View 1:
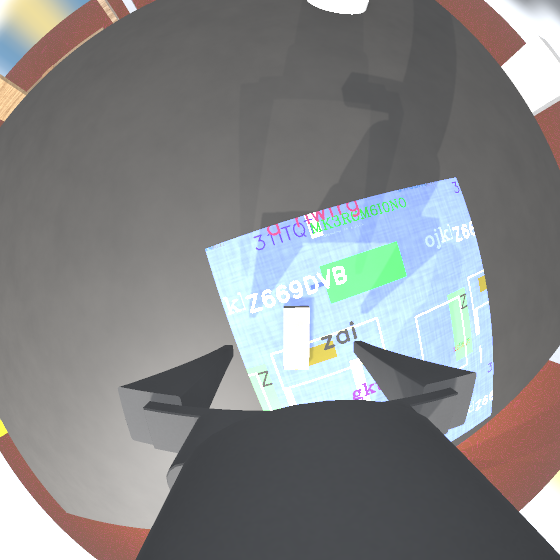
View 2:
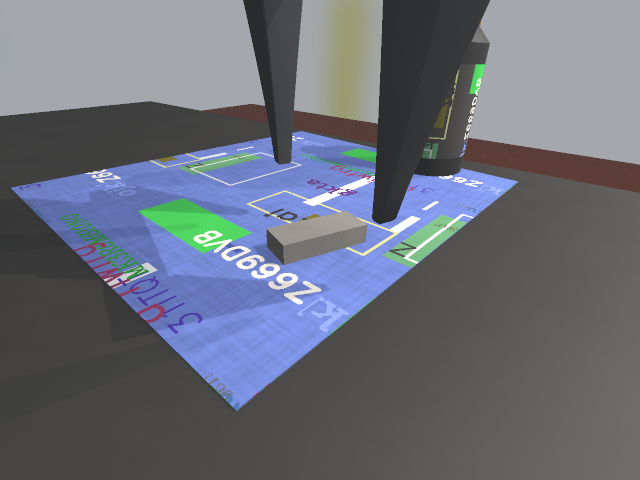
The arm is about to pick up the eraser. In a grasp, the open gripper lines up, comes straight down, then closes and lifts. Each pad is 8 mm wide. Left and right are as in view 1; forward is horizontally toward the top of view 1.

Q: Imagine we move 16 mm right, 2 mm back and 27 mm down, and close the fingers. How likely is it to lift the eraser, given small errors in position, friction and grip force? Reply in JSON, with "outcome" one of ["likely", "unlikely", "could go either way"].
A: {"outcome": "likely"}

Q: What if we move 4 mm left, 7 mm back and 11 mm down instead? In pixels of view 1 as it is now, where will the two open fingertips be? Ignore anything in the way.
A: [231, 354] and [343, 351]
